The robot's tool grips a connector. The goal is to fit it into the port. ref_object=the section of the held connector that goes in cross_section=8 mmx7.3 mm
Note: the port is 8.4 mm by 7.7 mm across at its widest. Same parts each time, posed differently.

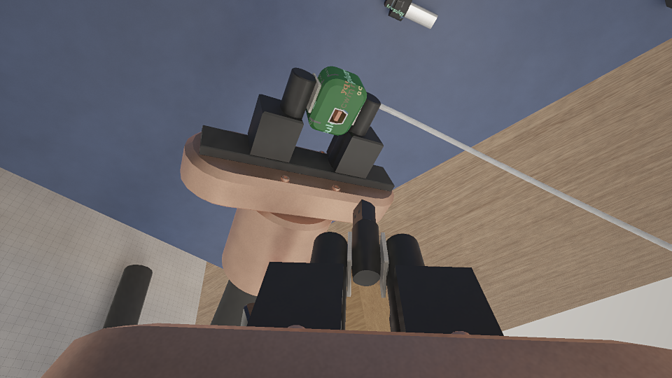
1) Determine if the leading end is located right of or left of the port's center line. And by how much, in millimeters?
Left, 2.2 mm
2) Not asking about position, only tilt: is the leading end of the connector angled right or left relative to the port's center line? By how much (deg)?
Right, 11.8°
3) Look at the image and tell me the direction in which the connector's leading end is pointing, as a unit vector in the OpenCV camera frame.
[0.04, -0.68, 0.74]

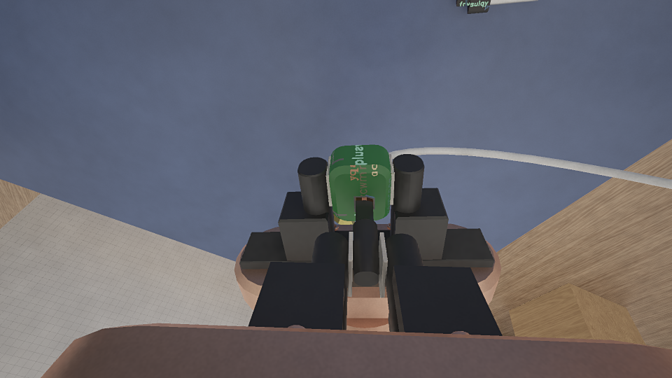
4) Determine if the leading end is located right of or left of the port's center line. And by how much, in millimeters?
0.0 mm
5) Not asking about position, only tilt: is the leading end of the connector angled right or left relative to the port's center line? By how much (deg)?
0.0°
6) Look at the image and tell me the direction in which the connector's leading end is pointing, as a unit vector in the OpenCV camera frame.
[0.04, -0.70, 0.71]

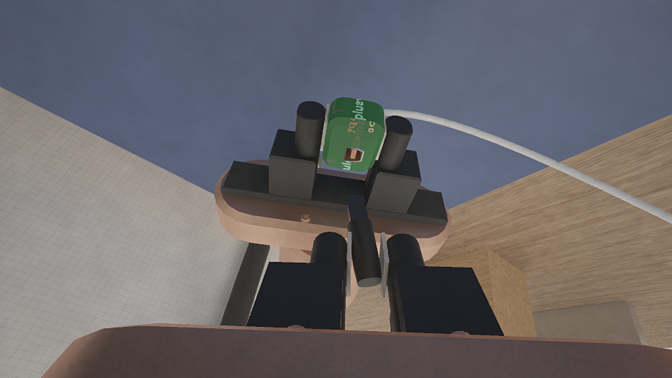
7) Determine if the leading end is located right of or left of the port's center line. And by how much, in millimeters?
Right, 1.9 mm
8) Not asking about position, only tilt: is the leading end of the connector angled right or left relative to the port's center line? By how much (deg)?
Left, 11.0°
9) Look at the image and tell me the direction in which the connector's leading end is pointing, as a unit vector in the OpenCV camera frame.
[-0.12, -0.82, 0.56]

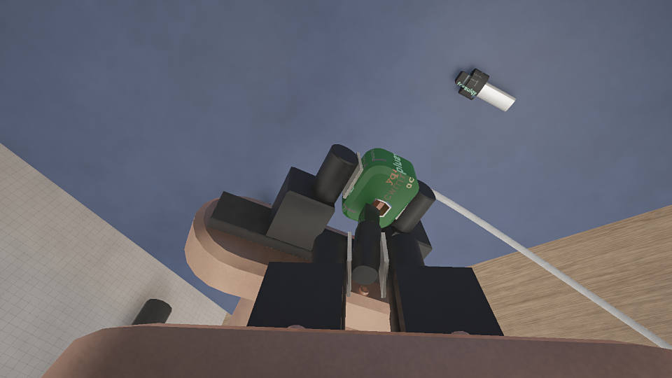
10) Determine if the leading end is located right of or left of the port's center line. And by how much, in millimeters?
Left, 4.1 mm
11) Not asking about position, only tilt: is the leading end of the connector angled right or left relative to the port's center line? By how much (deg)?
Right, 6.1°
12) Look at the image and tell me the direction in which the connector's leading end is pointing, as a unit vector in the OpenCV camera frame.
[0.14, -0.59, 0.80]

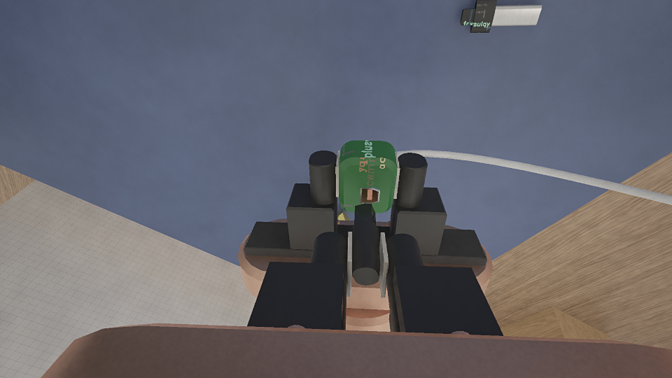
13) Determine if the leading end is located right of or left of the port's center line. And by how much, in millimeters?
Left, 1.9 mm
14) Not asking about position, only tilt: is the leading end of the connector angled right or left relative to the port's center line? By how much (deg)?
Left, 0.1°
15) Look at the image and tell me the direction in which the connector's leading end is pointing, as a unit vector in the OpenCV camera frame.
[0.07, -0.62, 0.78]
